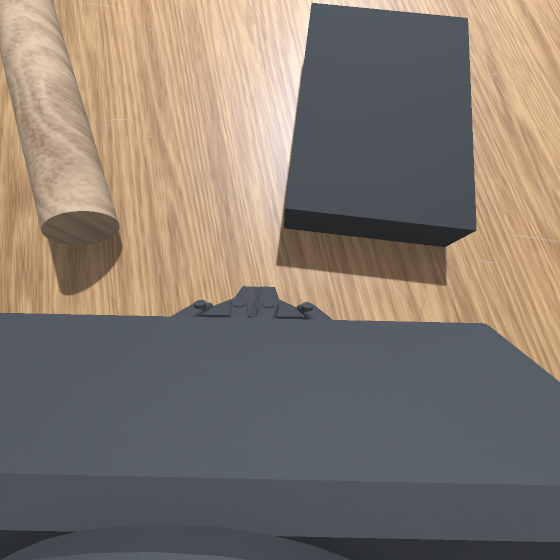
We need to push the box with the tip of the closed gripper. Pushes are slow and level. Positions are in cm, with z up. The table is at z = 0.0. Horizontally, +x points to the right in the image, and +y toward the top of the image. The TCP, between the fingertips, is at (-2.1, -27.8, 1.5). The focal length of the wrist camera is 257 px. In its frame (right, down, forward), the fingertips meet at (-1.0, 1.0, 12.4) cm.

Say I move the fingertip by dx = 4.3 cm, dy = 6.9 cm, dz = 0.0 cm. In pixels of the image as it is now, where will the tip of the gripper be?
(341, 173)

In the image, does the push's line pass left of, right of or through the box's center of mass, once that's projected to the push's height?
Through it

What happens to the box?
It slides along with almost no turn.
